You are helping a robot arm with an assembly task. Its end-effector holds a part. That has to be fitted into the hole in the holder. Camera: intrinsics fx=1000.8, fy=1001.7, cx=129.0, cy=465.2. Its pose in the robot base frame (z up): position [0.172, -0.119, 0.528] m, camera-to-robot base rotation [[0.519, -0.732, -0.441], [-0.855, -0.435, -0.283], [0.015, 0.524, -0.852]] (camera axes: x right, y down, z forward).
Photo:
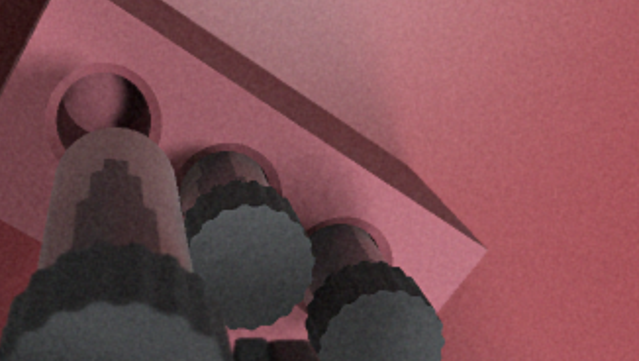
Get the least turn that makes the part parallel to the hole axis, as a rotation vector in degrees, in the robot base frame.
[0, 0, 0]
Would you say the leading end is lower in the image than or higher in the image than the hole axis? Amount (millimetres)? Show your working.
Leading end at (114, 188), hole at (103, 124)
Gap along the axis ≈ 43.4 mm
Pushed straight in, it lands at (113, 106)
Its miss has a component of 18.2 px toward the top of the picture
Scale that way ≈ 6.74 px/mm
Offset = 18.2 / 6.74 = 2.7 mm
Final answer: 2.7 mm higher
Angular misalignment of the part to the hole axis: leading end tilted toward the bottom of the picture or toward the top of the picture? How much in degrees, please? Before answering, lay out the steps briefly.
Leading end at (114, 188)
30 mm back along its center line: (115, 283)
If it were straight, that would be at (115, 283)
The difference has a component of 0.1 px toward the top of the picture
At about 10.47 px/mm, that's 0.1 / 10.47 = 0.0 mm
Its tail end leans asin(0.0 / 30) = 0° that way
Final answer: 0 degrees
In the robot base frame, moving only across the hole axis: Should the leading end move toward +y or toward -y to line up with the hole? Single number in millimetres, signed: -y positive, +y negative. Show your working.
Move to the right ≈ -1.6 mm, along [0.52, -0.85, 0.00]
Move toward the bottom of the picture ≈ 2.7 mm, along [-0.85, -0.52, 0.00]
y: -1.6 × -0.85 + 2.7 × -0.52 = 0.0 mm
Final answer: 0.0
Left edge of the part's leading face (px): (59, 188)
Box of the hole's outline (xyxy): [55, 74, 151, 172]
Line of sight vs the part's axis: 16 degrees
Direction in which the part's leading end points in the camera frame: [-0.01, -0.52, 0.85]
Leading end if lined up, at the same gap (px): (101, 211)
